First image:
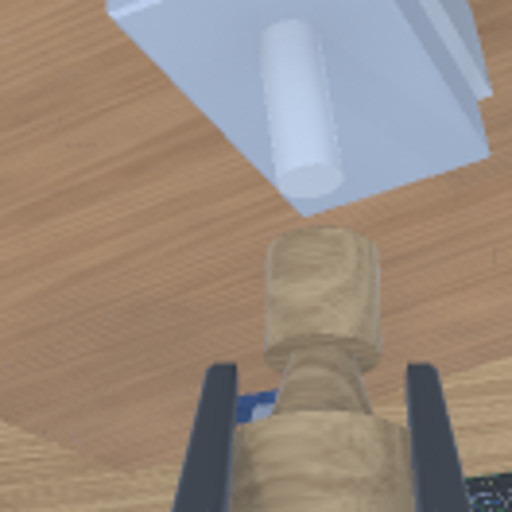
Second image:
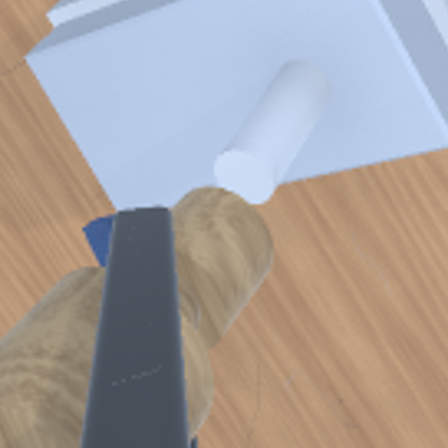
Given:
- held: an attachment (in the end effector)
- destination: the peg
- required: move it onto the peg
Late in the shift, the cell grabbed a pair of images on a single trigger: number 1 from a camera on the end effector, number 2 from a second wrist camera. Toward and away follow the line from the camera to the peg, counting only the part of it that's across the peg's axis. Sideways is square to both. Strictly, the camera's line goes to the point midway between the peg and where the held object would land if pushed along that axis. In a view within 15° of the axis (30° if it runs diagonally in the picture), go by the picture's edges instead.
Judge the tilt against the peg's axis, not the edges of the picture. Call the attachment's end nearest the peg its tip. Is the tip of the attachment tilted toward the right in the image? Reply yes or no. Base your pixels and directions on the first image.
yes
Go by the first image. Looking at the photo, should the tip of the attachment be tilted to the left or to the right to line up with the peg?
To the left.
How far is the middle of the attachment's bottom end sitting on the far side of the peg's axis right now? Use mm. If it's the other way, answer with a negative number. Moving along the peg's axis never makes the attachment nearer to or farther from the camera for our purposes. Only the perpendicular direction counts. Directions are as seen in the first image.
-2.3
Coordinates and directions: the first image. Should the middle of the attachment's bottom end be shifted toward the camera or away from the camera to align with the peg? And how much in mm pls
Away, 2.3 mm
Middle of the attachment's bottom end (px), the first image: [322, 252]
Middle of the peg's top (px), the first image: [310, 181]
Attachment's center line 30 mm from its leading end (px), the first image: [322, 496]
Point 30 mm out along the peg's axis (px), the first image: [344, 401]
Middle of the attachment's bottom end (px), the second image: [223, 236]
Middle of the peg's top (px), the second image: [243, 177]
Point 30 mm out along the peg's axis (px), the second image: [137, 339]
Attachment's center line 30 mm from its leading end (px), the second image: [95, 391]
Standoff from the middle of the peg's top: 11.5 mm
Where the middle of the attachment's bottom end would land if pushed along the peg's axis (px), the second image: [259, 180]
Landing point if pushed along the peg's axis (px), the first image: [310, 172]
